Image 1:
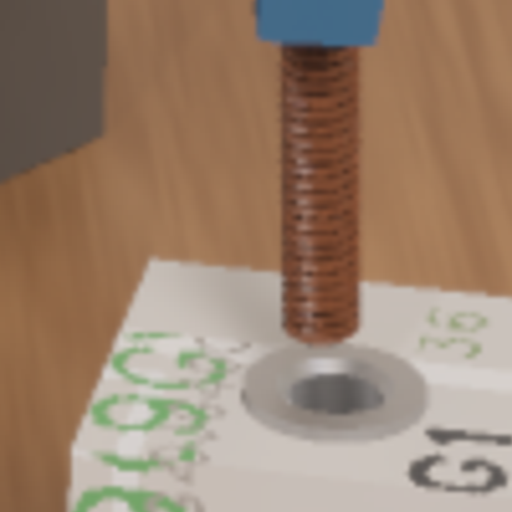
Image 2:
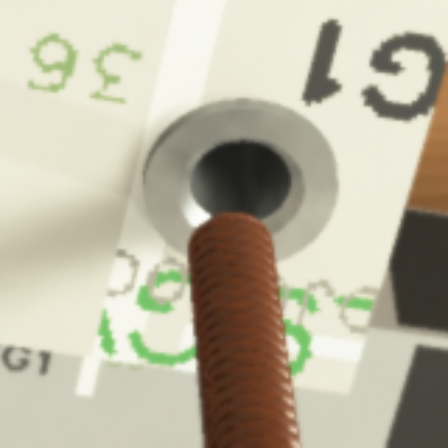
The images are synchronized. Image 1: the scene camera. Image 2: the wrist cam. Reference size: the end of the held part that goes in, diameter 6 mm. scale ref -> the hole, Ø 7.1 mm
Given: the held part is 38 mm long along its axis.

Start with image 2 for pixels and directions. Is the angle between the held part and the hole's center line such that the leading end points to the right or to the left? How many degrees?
Left, 3°

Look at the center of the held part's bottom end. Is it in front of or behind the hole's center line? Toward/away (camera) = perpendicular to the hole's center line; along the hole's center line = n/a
Behind
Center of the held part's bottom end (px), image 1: (321, 327)
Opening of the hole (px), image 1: (335, 385)
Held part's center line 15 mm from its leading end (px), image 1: (320, 148)
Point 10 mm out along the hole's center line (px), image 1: (340, 264)
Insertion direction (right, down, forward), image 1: [-0.07, 0.88, 0.46]
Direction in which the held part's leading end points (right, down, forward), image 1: [-0.03, 0.86, 0.51]
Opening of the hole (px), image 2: (241, 190)
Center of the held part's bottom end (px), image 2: (229, 243)
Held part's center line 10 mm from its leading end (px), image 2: (241, 349)
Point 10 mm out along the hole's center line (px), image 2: (245, 285)
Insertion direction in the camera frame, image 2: [-0.04, -0.40, 0.92]
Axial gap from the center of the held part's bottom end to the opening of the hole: 4.4 mm
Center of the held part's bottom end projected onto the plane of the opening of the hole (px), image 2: (228, 203)
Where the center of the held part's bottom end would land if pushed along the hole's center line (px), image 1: (319, 379)
